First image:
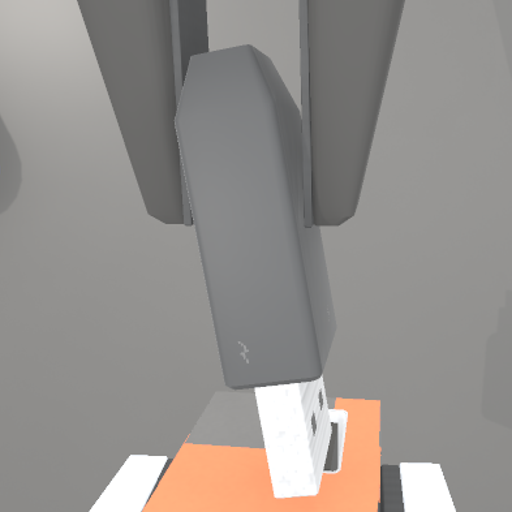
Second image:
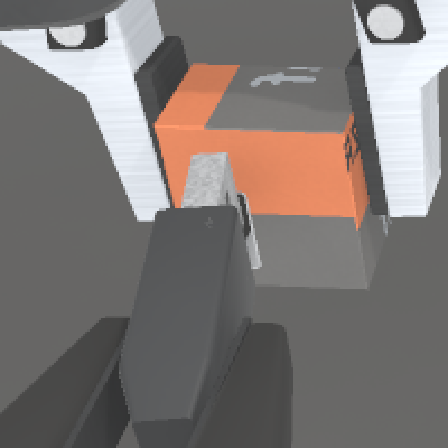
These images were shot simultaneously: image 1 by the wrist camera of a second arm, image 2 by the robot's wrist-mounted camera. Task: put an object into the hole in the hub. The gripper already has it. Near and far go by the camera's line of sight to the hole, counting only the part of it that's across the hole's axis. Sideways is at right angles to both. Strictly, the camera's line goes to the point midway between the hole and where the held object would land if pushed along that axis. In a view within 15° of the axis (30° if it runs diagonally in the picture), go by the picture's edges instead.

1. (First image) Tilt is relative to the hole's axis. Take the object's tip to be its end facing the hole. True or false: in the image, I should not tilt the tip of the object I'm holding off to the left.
False

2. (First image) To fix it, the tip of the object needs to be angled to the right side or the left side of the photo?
It needs to be angled to the left side.

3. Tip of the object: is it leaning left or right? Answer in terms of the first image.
Right.

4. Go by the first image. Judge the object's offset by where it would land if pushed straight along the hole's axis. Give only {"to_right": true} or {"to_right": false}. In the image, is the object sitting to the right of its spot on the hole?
{"to_right": false}

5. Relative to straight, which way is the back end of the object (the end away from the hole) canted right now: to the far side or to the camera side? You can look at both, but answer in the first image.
Far side

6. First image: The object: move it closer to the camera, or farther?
Farther
